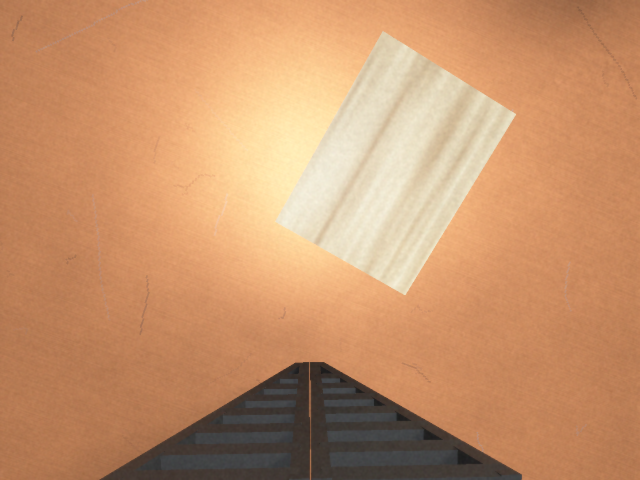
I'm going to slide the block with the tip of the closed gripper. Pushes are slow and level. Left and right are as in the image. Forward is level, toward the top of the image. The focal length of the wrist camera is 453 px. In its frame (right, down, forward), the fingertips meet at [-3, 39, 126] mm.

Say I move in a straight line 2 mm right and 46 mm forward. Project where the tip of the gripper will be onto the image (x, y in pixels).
[316, 216]

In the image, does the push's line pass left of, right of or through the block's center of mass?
Left of it

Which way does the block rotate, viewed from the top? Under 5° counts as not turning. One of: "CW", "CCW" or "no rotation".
CW

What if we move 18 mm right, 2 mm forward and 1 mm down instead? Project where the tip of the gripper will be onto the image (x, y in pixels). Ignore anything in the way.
[372, 372]
